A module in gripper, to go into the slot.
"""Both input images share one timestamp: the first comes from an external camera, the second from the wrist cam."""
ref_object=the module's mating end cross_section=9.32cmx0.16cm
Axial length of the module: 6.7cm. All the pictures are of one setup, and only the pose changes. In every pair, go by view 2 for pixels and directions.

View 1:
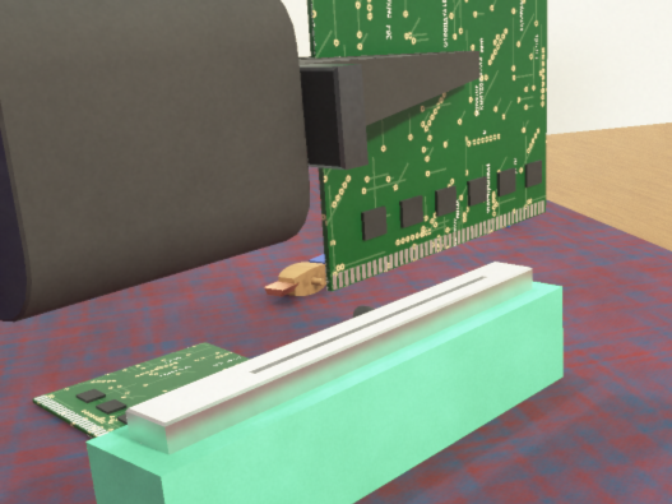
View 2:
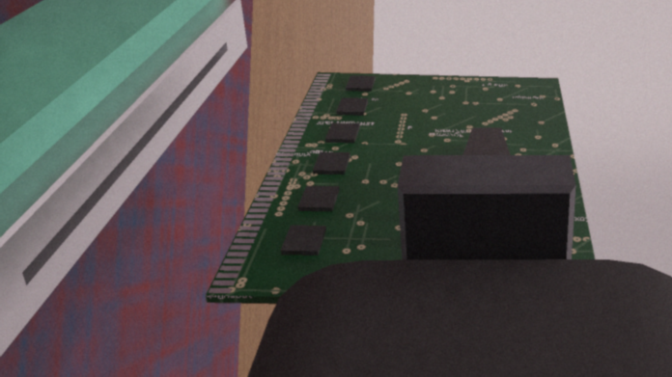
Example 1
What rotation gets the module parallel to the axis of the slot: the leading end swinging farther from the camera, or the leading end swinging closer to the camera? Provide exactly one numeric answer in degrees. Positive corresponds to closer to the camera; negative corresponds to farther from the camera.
-0.7
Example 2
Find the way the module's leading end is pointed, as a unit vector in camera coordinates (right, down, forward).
[-1.00, -0.02, -0.02]

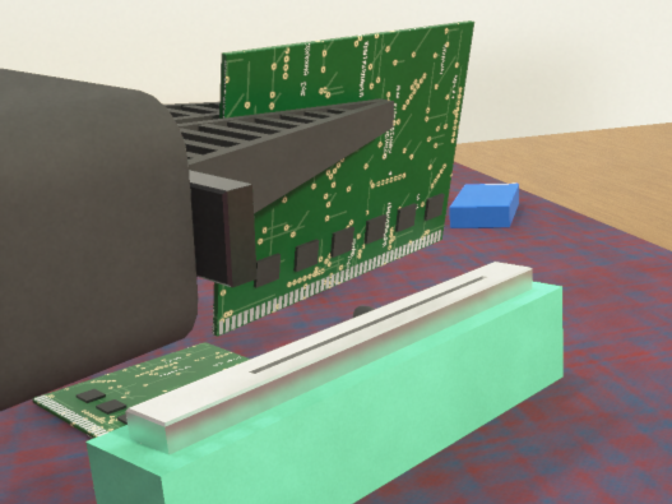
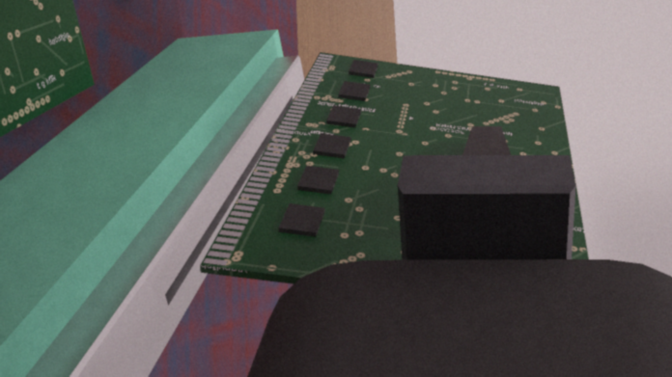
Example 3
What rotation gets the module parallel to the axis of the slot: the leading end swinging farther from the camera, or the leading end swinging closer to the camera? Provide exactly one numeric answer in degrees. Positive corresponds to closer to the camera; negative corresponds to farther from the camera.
-5.5
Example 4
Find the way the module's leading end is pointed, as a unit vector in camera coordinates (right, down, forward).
[-0.99, -0.14, -0.06]

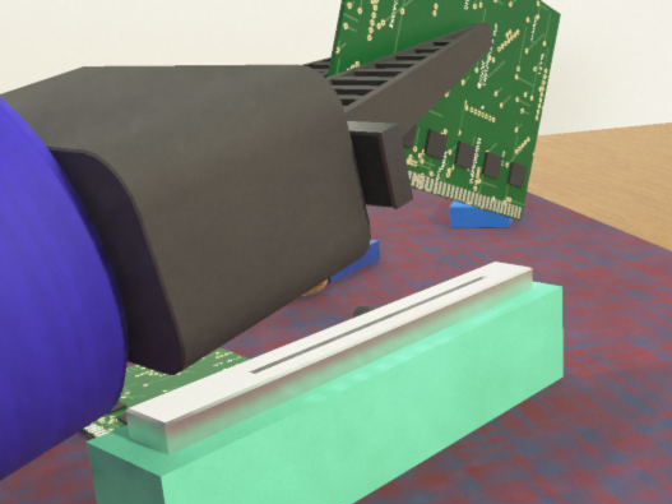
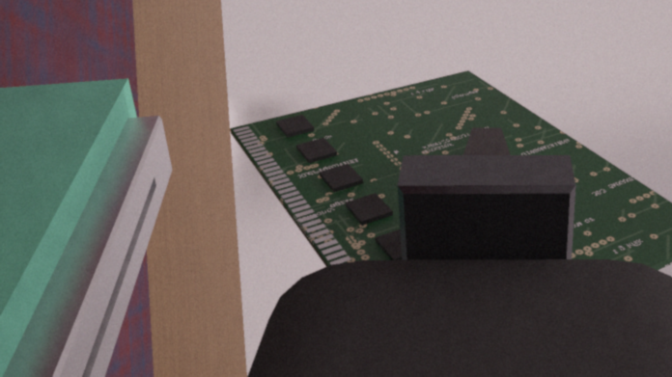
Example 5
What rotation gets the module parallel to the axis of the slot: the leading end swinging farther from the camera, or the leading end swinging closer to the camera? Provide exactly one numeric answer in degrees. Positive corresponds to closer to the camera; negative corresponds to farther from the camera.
-17.5
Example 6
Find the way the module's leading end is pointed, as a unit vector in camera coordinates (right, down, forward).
[-0.84, 0.23, -0.50]
